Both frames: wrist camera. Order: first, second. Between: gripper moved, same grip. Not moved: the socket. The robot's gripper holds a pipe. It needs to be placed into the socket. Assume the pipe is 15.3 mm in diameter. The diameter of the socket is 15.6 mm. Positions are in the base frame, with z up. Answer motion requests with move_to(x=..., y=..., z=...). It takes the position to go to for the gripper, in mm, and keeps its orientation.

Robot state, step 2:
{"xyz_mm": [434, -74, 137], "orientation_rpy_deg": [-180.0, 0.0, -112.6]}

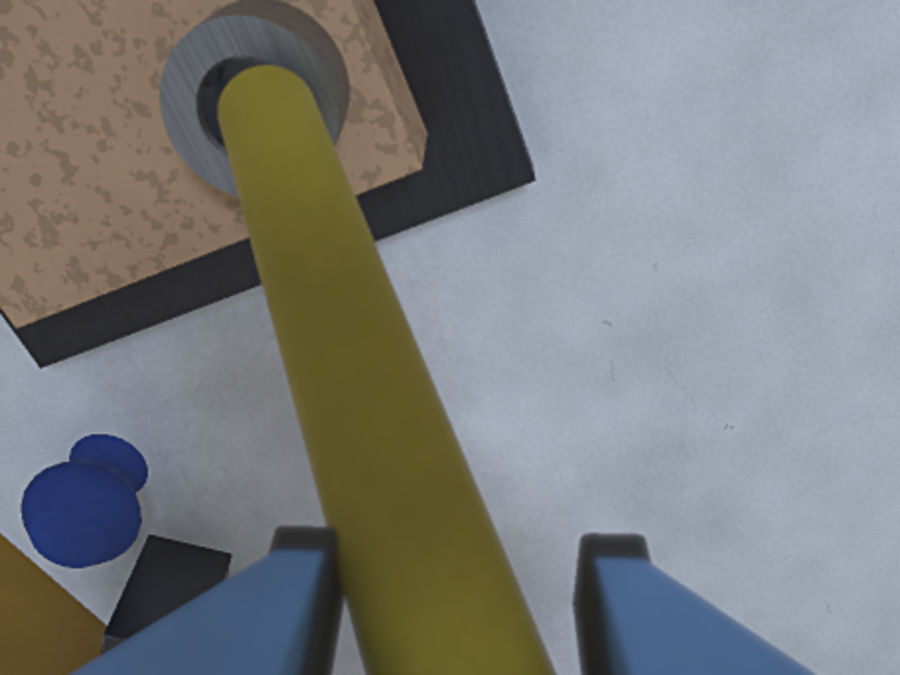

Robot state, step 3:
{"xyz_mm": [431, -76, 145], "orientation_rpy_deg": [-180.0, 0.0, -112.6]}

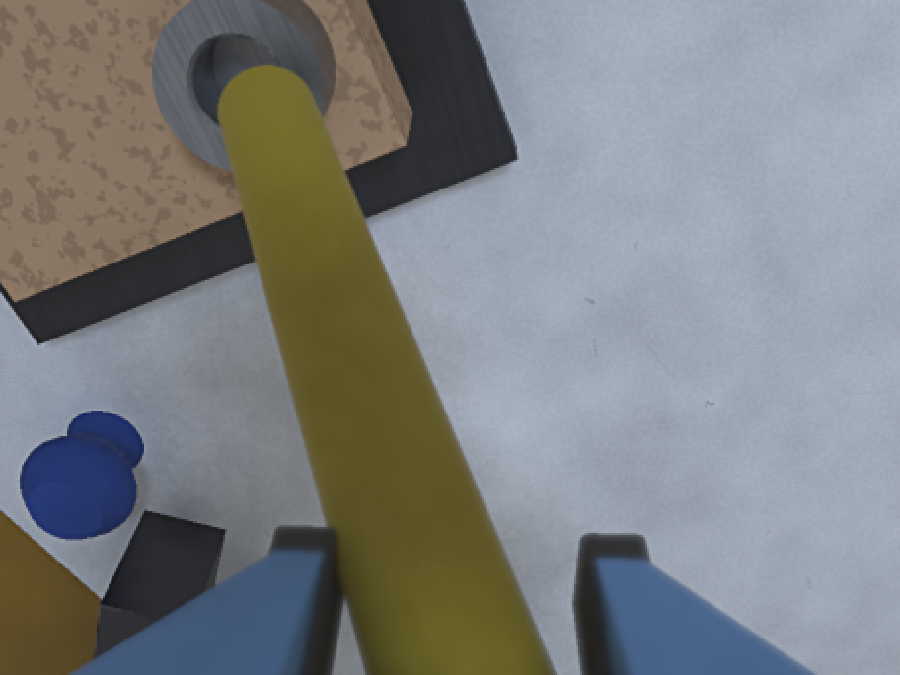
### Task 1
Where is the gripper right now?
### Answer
[431, -76, 145]

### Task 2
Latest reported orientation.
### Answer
[-180.0, 0.0, -112.6]
